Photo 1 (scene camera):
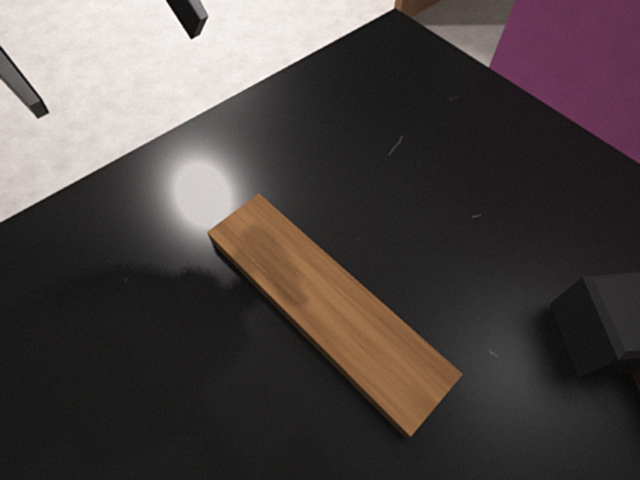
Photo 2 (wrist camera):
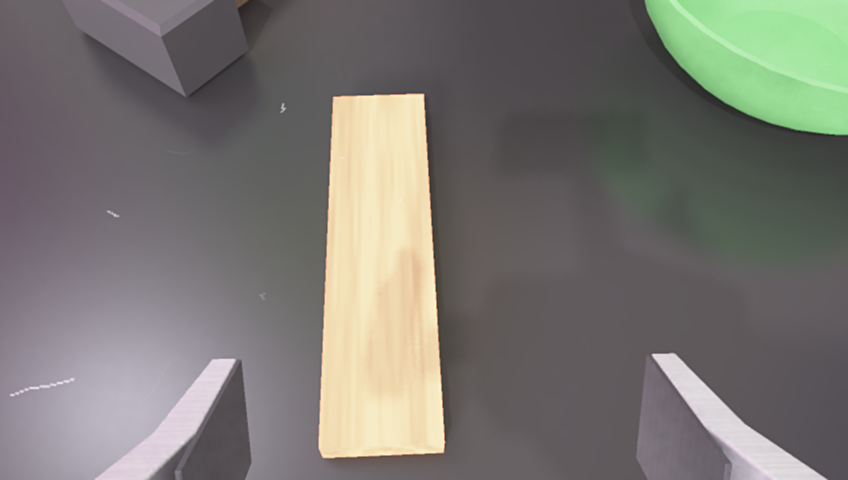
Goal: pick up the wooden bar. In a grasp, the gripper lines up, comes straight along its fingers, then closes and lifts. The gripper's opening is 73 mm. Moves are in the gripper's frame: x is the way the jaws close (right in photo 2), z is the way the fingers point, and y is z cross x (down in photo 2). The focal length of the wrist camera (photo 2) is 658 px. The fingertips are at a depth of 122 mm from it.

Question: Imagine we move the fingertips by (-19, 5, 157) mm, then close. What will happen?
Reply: It's held firmly, and lifts cleanly.
